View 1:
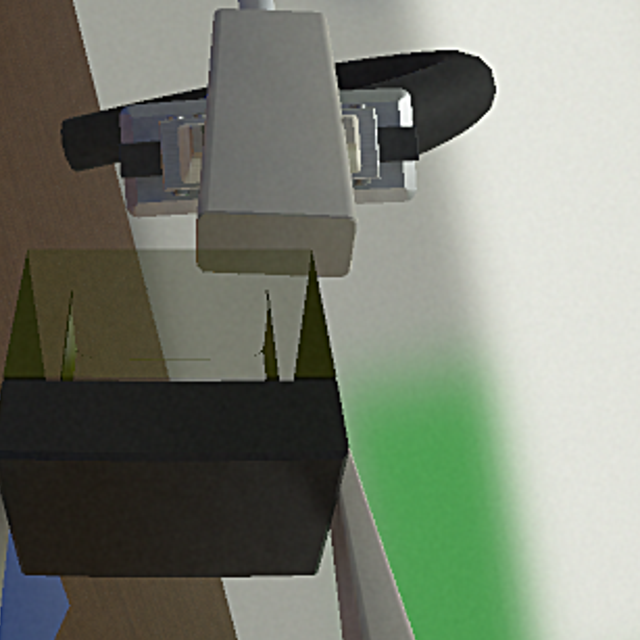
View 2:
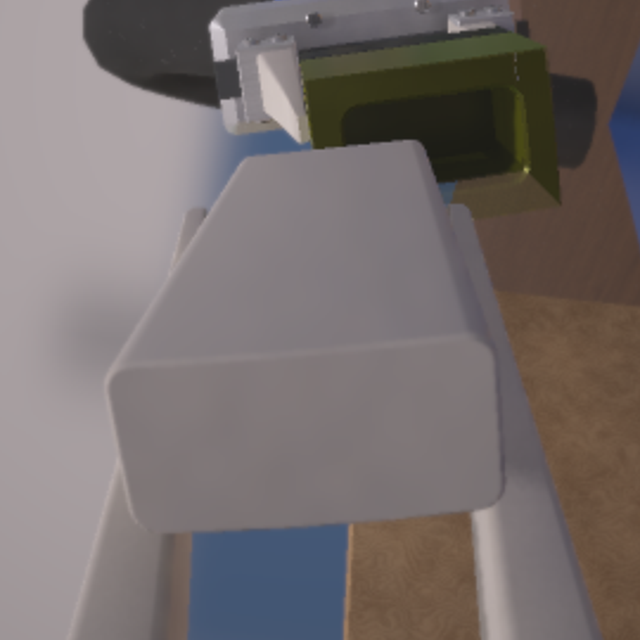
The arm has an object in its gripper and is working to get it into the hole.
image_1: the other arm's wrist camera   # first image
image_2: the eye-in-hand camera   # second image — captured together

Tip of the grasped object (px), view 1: (275, 246)
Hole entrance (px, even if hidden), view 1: (169, 318)
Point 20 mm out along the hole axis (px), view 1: (169, 247)
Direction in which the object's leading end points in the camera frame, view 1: [-0.08, 0.70, -0.71]
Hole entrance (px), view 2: (437, 146)
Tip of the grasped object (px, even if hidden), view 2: (335, 194)
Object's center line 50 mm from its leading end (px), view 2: (324, 288)
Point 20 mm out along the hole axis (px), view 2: (455, 171)
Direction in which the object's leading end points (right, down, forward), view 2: [0.03, -0.10, 0.99]
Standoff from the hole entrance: 21.3 mm
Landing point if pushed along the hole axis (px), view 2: (328, 165)
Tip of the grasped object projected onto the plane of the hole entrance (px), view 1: (286, 320)
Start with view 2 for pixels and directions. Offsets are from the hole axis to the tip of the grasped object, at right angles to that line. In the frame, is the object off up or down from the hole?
down
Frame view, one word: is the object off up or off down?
down
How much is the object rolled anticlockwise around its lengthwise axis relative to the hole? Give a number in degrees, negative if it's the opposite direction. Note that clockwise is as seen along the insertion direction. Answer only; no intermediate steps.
-1.1
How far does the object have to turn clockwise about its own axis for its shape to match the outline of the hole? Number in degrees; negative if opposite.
-1.1
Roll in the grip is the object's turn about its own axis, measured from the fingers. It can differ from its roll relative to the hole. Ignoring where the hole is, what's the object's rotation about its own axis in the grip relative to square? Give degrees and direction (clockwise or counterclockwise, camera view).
5.5° counterclockwise
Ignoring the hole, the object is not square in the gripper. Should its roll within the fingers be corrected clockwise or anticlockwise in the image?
Clockwise
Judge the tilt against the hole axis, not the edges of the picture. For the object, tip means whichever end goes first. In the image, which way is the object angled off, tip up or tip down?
Tip down
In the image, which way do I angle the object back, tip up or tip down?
Tip up
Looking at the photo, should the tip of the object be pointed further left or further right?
It should be pointed further left.
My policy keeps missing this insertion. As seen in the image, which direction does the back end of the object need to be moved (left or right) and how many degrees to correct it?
Right, 4.8 degrees
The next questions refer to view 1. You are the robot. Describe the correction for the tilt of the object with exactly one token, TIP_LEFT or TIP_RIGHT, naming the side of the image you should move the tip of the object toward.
TIP_RIGHT
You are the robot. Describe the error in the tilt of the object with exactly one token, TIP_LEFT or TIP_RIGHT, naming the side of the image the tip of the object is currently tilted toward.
TIP_LEFT
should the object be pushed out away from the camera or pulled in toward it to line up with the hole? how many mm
pulled in toward the camera, 2.7 mm
